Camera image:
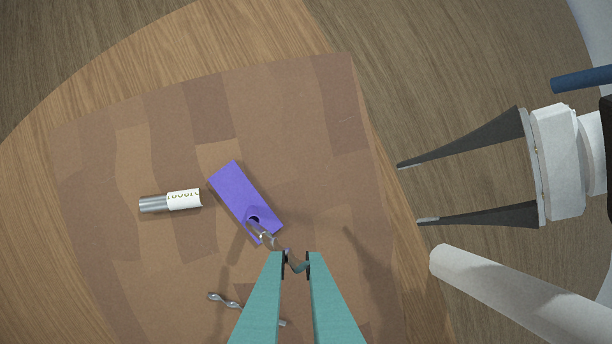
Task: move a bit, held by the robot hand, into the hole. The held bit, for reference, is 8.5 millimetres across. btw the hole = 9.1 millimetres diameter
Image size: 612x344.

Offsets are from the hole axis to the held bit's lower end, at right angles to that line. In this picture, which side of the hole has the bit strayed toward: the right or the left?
It has strayed toward the left.

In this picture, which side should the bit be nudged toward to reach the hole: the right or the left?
It should be nudged toward the right.

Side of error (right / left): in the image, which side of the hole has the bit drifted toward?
Left

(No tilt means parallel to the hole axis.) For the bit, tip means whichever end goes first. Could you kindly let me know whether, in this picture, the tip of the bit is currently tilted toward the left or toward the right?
The tip is tilted toward the left.

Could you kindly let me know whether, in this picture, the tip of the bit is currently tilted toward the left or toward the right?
The tip is tilted toward the left.

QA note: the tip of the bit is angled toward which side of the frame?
Left
